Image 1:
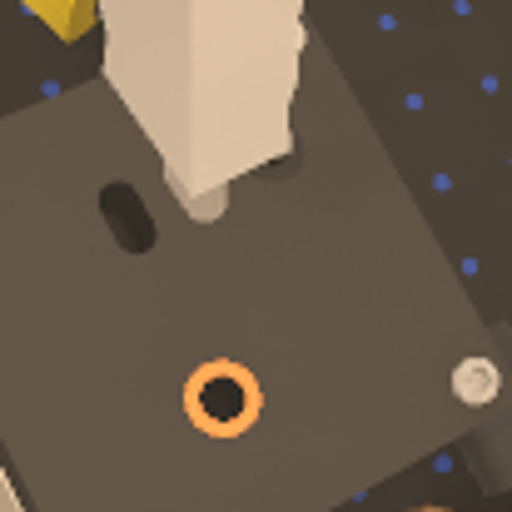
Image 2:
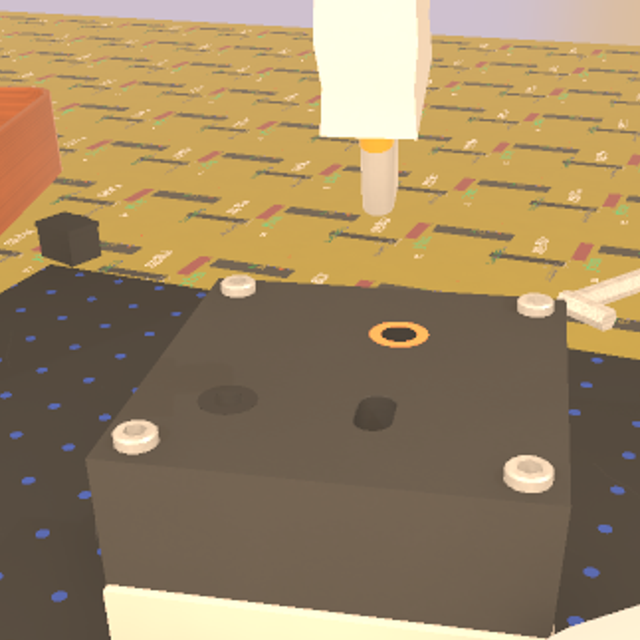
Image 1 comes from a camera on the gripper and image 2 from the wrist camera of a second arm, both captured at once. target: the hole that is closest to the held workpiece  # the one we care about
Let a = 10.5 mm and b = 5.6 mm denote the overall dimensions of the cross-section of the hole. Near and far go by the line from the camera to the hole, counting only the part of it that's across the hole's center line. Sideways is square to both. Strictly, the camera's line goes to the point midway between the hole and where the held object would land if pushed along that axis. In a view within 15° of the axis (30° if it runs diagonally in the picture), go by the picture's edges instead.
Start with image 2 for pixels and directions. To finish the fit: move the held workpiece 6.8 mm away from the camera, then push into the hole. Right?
No. That move goes the wrong way. Tilt the held workpiece's back end 2.1 deg right and 19.0 deg away from the camera, pivoting on its tip. Shift the held workpiece 6.8 mm toward the camera. Then push it straight in.
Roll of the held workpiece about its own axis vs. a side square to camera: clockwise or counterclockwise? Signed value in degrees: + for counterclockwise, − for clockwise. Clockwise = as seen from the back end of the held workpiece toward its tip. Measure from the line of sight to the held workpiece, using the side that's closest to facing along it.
-8.2
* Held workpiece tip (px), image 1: (194, 191)
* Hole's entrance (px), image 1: (127, 217)
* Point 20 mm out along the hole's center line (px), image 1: (148, 171)
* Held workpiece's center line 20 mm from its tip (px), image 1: (195, 80)
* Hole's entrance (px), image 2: (375, 412)
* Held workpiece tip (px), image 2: (380, 195)
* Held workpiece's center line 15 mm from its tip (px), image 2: (378, 96)
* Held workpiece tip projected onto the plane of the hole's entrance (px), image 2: (376, 390)
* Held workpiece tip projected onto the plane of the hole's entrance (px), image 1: (155, 259)
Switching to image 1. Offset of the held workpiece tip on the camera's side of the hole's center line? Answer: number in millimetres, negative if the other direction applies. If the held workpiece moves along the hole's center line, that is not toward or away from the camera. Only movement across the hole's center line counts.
3.4
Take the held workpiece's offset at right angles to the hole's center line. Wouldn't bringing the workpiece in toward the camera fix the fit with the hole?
No
